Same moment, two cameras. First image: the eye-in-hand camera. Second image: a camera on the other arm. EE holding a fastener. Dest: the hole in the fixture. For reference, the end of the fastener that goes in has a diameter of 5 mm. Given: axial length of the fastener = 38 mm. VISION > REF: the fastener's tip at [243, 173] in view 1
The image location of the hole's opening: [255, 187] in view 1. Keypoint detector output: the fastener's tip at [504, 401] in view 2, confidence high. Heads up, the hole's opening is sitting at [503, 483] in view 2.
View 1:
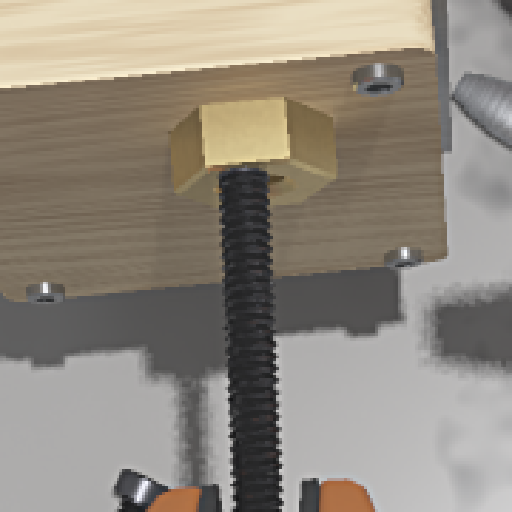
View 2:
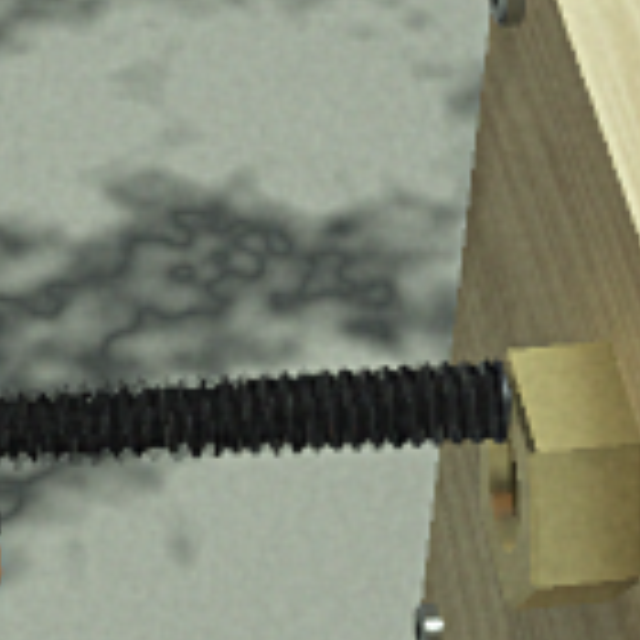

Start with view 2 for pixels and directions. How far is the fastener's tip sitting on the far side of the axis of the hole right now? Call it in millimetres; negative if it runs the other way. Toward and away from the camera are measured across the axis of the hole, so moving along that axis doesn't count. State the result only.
-4.5
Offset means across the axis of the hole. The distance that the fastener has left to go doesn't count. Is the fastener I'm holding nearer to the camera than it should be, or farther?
It's nearer than it should be.
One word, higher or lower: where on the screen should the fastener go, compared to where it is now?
lower
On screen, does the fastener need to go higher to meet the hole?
No
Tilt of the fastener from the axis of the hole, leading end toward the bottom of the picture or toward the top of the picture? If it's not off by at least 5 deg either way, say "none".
none
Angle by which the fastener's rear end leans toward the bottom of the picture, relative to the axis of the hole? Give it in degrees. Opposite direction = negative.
-2
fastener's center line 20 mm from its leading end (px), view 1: [252, 382]
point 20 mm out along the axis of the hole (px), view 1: [273, 389]
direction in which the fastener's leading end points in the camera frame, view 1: [-0.06, -0.99, 0.13]
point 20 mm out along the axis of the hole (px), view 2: [162, 515]
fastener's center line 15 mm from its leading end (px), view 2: [239, 415]
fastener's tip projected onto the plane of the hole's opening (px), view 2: [512, 400]
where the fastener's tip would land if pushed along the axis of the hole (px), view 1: [243, 168]
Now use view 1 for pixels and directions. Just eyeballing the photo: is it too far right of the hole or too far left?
It's too far left.
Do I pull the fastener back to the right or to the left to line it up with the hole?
right
